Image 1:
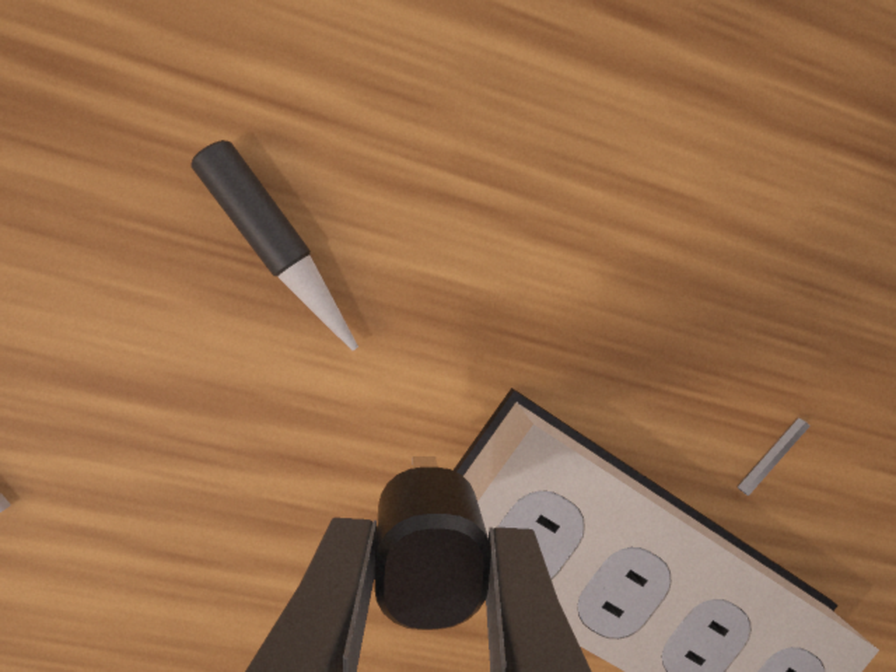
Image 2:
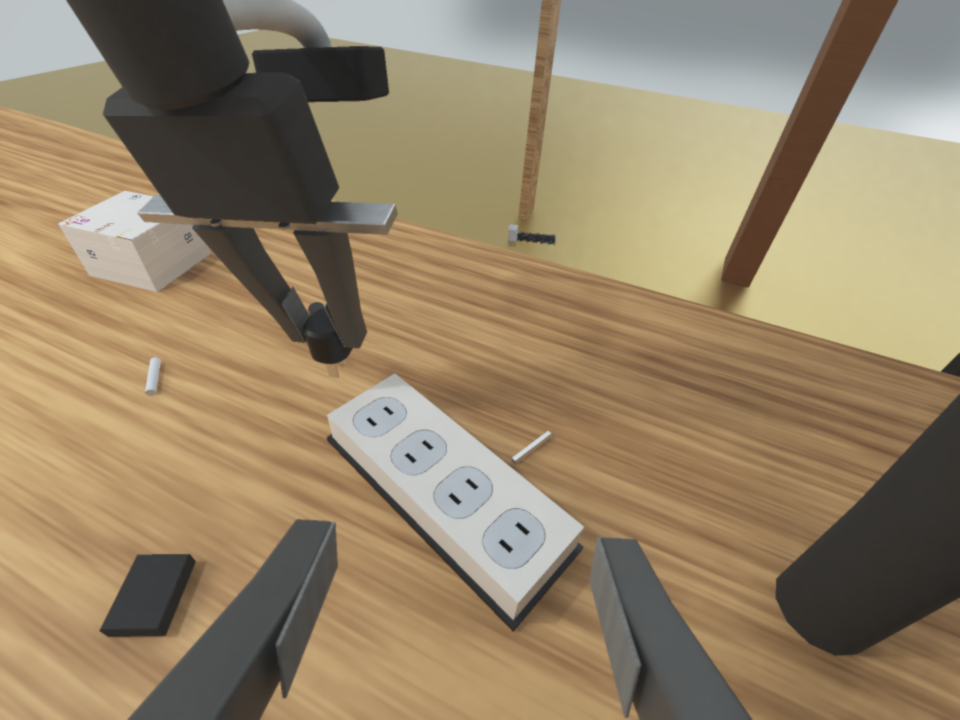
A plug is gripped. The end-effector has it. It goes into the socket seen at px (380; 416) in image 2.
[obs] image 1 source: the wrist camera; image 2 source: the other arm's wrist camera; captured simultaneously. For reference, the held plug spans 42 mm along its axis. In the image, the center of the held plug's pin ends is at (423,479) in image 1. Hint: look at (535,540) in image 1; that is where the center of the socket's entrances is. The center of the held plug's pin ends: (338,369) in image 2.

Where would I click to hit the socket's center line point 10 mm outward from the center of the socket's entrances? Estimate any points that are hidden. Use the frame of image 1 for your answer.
(545,559)
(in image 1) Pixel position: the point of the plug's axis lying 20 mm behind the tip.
(427,520)
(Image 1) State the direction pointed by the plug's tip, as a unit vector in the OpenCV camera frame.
[-0.10, -0.22, 0.97]
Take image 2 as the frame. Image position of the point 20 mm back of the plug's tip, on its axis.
(332,347)
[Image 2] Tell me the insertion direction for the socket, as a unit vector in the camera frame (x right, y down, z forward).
[-0.05, 0.73, 0.69]
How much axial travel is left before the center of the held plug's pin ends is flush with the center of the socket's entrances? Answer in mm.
8 mm
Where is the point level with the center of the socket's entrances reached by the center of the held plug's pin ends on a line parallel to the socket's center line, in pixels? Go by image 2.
(340,378)
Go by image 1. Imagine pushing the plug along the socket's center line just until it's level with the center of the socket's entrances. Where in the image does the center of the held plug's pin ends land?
(421,467)
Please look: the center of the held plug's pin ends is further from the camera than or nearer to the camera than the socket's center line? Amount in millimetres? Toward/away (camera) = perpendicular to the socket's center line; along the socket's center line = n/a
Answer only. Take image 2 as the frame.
38 mm further
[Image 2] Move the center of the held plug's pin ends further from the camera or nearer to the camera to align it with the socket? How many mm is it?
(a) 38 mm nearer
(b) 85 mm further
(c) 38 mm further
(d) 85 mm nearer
a
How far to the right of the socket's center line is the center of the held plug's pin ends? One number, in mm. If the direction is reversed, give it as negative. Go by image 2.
-20
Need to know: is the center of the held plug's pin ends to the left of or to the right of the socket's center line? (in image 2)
left
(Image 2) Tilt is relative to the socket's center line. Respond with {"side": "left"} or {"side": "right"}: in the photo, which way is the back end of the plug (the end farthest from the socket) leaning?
{"side": "left"}
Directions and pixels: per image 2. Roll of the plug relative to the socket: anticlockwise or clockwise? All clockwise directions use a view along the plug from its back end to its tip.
anticlockwise
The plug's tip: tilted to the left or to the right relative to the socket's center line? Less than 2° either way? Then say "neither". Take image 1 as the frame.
neither
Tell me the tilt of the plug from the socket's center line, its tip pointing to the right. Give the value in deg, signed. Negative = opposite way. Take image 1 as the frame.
1
